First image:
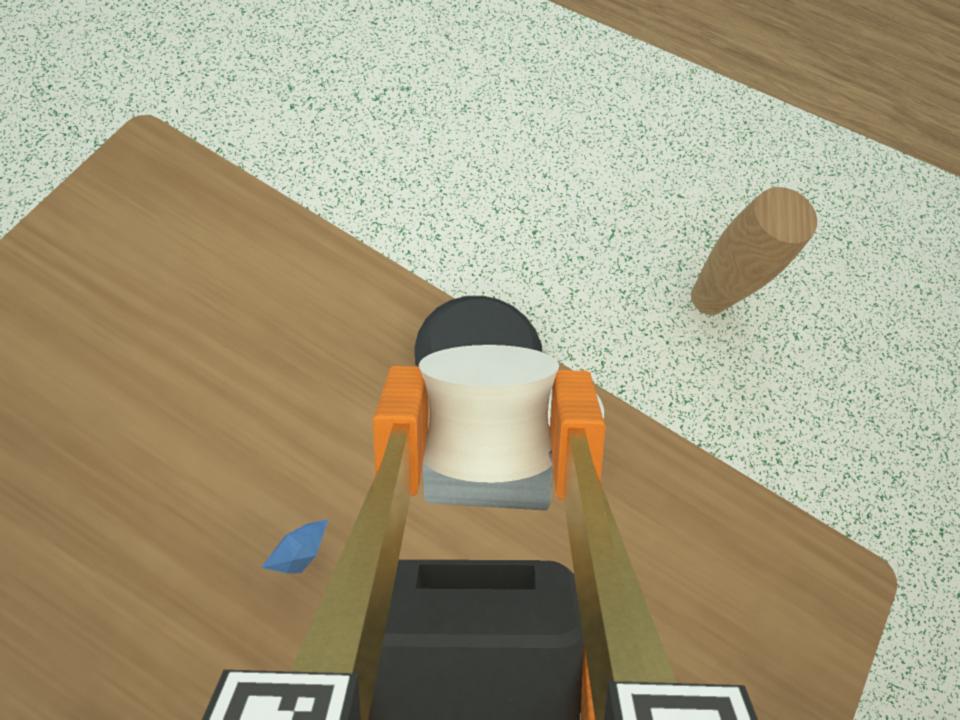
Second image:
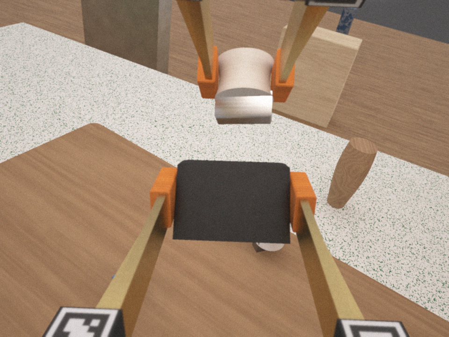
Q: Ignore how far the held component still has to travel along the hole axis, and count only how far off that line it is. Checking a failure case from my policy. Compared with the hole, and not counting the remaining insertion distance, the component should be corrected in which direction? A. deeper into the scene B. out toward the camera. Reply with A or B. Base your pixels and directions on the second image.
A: A

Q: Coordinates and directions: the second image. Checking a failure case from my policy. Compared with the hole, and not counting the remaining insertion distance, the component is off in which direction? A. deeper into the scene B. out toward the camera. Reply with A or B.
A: B

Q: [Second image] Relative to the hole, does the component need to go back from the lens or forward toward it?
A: Back from the lens, 5 mm.

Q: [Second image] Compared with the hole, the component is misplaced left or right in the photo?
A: Right
